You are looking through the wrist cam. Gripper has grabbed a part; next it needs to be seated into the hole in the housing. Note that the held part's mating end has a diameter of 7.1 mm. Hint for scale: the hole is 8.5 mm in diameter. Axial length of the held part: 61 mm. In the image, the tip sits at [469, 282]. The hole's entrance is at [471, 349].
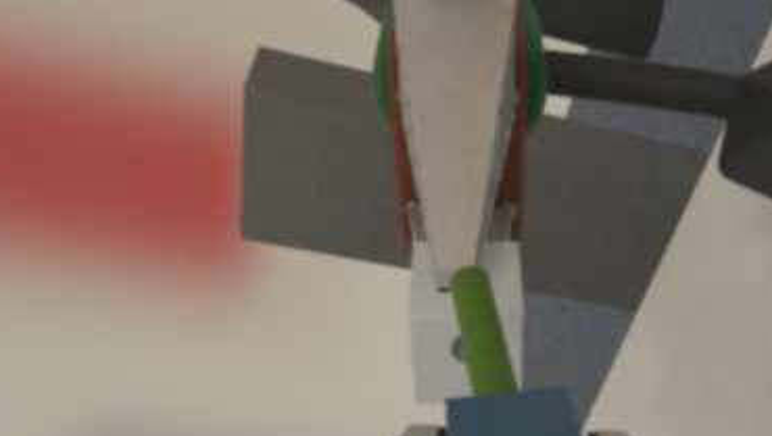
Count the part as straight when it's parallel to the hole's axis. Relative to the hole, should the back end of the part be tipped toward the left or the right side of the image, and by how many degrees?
Toward the left side, 8 degrees
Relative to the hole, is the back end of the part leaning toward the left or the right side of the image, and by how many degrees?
Toward the right side, 8 degrees
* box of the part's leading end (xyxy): [449, 265, 489, 298]
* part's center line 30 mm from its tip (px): [496, 395]
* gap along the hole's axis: 10.1 mm
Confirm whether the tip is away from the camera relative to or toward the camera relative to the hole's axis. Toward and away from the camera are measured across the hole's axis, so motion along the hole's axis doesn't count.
toward
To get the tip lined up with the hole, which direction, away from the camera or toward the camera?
away
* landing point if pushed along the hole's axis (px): [469, 250]
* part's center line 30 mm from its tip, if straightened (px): [469, 397]
